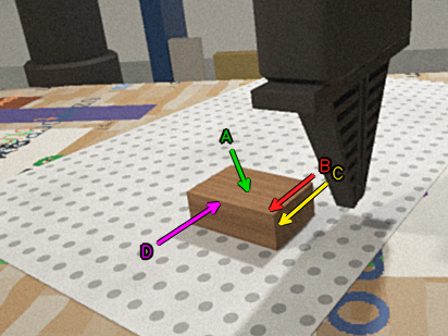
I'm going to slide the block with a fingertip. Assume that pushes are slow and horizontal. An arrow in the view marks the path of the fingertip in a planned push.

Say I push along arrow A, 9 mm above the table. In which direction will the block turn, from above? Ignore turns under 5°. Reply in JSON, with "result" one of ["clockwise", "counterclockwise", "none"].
{"result": "counterclockwise"}
